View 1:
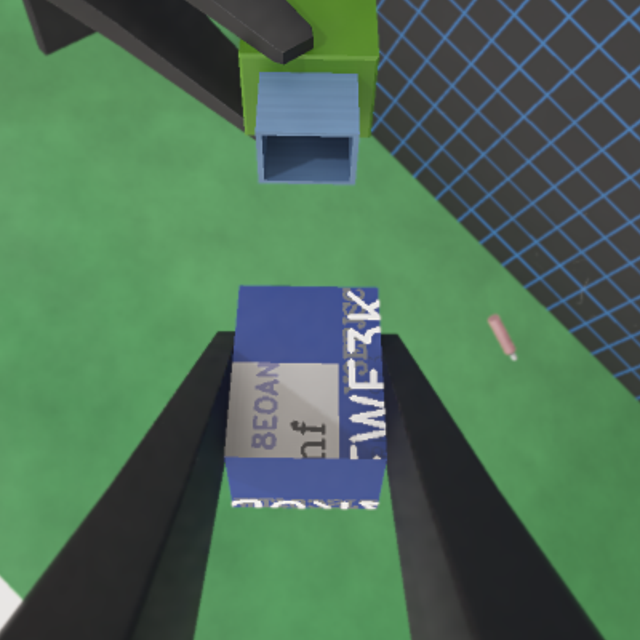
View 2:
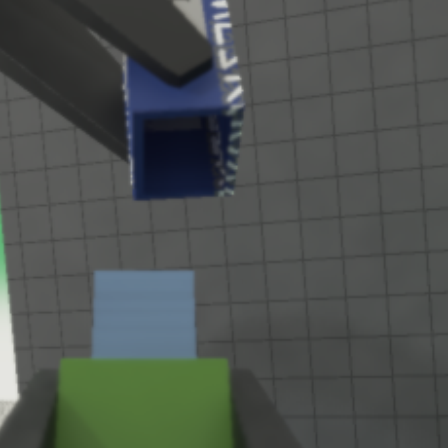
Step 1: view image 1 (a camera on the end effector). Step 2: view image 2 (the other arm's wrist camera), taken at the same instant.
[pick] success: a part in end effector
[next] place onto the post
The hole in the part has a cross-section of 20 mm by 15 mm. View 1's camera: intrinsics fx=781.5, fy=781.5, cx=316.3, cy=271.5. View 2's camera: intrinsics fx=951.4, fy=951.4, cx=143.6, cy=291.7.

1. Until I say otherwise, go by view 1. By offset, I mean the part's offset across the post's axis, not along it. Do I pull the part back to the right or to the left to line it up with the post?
left
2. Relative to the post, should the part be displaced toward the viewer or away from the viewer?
Toward the viewer
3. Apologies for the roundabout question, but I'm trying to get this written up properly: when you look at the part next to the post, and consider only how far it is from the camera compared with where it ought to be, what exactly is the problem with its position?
It's too far from the camera
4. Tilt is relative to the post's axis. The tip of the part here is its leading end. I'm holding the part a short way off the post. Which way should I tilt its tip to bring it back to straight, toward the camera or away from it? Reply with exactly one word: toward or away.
toward
